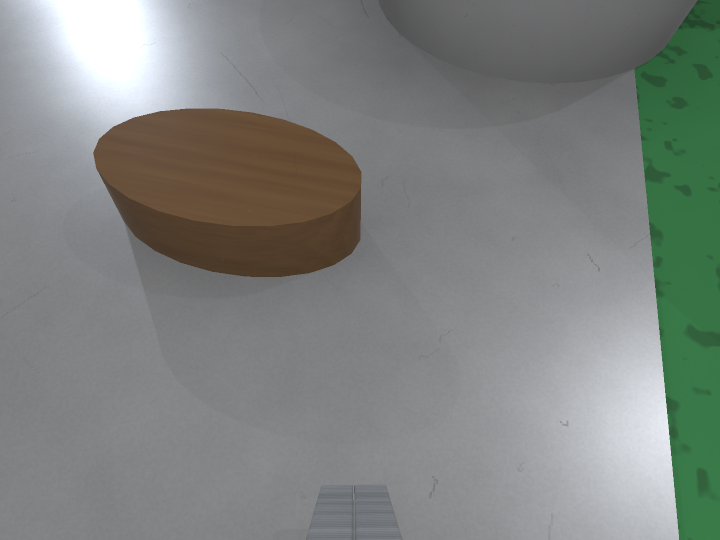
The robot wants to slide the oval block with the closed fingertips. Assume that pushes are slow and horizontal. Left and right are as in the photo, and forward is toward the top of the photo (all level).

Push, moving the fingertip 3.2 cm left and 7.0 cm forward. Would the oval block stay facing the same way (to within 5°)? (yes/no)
yes

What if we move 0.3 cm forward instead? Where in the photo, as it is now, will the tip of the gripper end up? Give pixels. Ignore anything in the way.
(353, 475)

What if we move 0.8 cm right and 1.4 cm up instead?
(402, 471)

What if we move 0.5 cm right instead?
(377, 491)
